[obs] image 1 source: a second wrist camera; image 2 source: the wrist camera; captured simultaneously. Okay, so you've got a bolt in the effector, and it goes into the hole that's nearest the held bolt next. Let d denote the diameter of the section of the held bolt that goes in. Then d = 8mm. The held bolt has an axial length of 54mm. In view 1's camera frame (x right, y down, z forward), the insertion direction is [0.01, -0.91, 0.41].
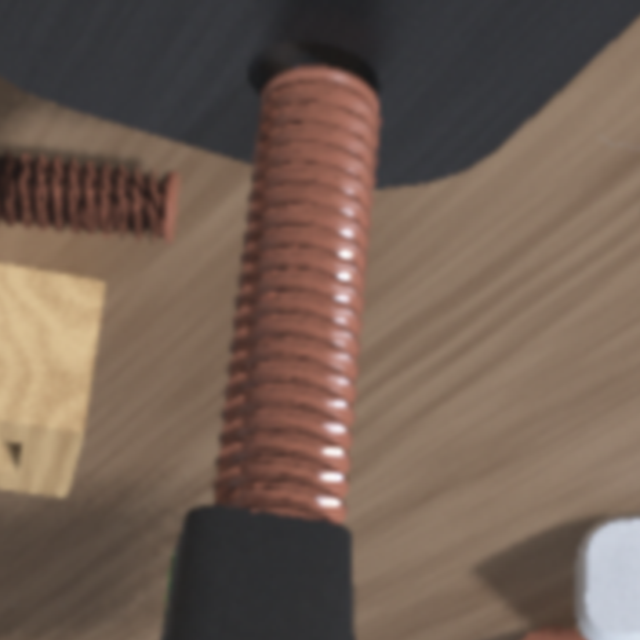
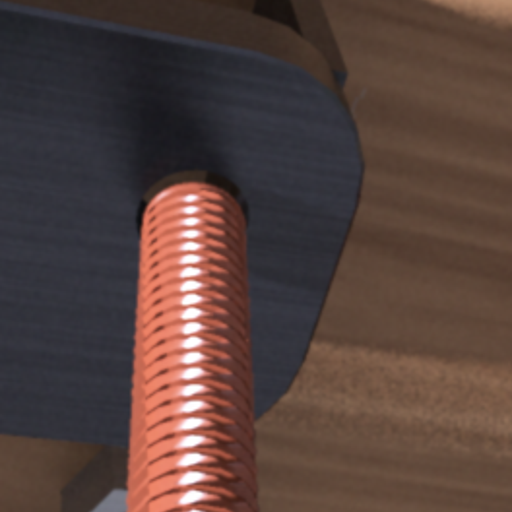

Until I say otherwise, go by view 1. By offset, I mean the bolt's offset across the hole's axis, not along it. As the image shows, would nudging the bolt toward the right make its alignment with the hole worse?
Yes
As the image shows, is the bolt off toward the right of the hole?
Yes
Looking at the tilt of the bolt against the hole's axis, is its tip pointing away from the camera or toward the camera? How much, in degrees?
5° away
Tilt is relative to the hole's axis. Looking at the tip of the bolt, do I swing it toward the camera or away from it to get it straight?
Toward
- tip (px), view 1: [321, 102]
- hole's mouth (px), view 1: [313, 80]
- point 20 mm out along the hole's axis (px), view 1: [287, 352]
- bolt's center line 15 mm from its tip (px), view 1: [301, 293]
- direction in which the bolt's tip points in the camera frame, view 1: [0.00, -0.87, 0.49]
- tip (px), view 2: [193, 222]
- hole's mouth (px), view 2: [193, 218]
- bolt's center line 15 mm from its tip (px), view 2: [193, 344]
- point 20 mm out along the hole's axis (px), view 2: [219, 378]
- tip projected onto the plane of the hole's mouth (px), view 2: [192, 211]
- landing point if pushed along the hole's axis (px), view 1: [323, 82]
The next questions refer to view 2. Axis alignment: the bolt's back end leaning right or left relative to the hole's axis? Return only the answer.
left
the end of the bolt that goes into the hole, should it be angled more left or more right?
left
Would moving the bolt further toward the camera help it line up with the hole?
No
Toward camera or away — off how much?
0.6 mm toward the camera.
